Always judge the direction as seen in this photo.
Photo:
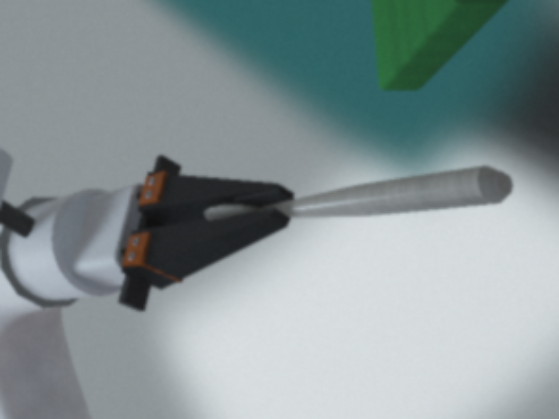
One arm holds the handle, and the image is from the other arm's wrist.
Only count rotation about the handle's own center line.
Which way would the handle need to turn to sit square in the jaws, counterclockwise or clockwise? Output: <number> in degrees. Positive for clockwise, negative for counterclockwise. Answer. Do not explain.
+5
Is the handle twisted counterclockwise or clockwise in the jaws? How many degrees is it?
counterclockwise, 5 degrees
